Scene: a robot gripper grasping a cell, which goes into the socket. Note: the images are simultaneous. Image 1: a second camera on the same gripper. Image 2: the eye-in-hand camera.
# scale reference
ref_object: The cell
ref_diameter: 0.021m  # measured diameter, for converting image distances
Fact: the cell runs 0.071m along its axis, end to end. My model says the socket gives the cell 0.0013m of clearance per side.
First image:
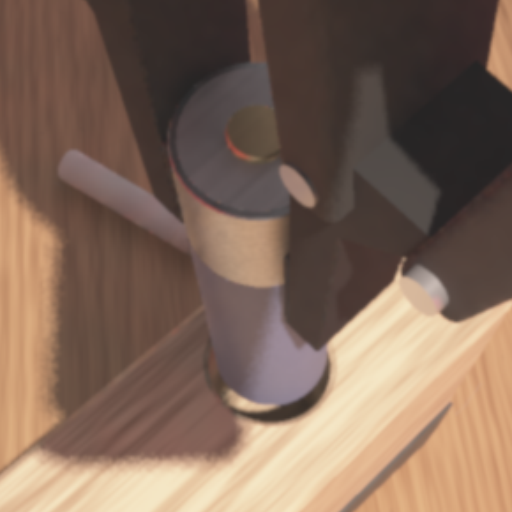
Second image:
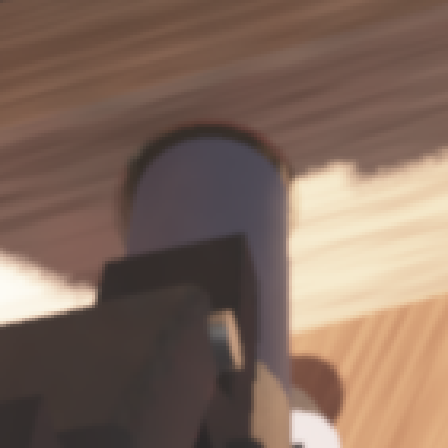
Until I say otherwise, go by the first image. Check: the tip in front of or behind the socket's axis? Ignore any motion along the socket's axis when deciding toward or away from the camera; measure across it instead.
behind
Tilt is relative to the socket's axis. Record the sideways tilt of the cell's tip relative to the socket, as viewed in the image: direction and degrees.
Right, 4°
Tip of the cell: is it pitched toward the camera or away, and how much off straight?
Away, 5°
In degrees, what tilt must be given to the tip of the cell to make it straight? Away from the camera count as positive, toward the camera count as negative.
-5°
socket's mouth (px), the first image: (270, 363)
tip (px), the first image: (271, 353)
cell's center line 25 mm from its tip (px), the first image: (267, 298)
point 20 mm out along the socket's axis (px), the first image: (277, 315)
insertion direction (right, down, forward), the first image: [-0.11, 0.32, 0.94]
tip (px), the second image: (211, 207)
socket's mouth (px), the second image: (207, 205)
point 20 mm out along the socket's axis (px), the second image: (217, 273)
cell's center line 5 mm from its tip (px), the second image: (210, 224)
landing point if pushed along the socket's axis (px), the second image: (210, 200)
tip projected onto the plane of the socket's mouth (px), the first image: (270, 358)
